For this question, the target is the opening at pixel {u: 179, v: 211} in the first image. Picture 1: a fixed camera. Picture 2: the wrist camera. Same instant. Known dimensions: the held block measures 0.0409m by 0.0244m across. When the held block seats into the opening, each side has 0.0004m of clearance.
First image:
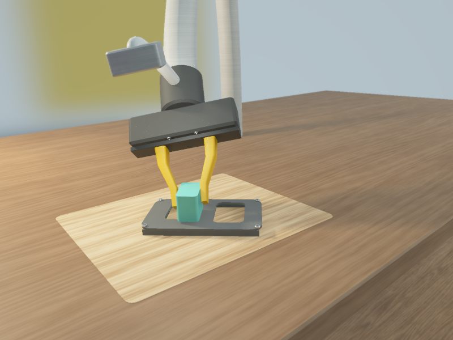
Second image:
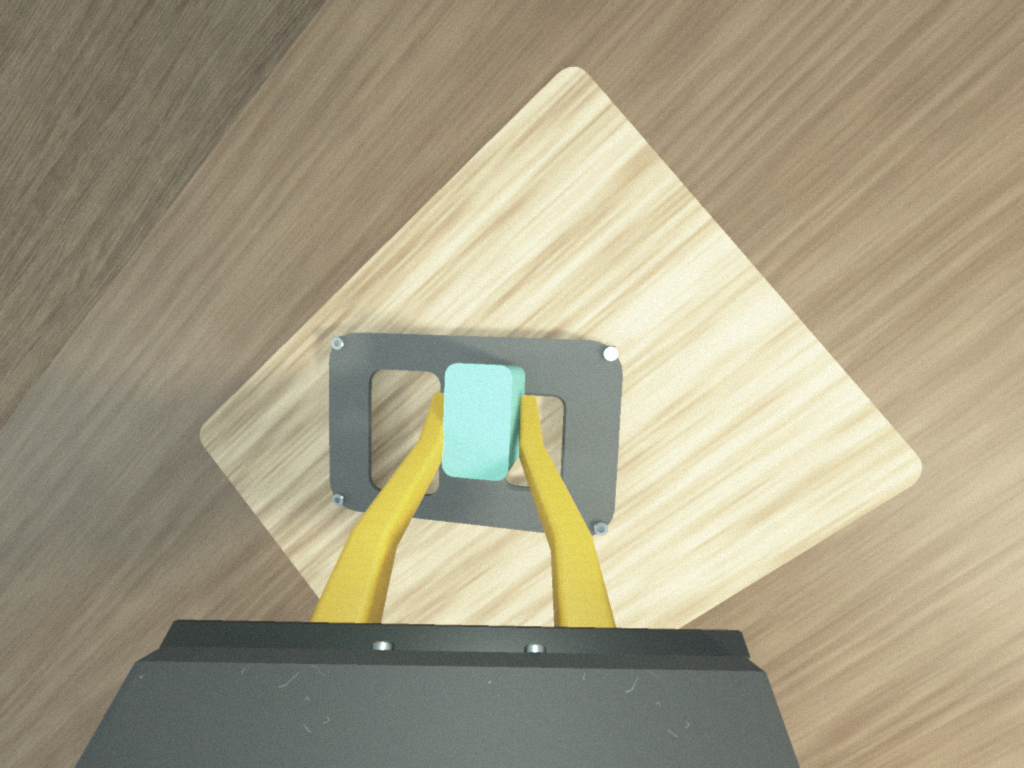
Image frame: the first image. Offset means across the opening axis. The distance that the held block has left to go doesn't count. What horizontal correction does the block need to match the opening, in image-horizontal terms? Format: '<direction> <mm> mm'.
left 13 mm
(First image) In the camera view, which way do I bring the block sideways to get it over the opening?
To the left
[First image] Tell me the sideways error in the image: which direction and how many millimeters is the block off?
Right, 13 mm
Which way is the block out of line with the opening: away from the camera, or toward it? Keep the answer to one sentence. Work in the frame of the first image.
It is out of line toward the camera.
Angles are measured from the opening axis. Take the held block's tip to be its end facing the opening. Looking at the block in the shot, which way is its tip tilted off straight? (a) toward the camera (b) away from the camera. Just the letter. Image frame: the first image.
b
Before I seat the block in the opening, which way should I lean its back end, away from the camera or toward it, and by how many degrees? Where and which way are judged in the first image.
Away from the camera, by 2 degrees.
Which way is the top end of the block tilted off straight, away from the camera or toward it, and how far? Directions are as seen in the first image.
Toward the camera, 2 degrees
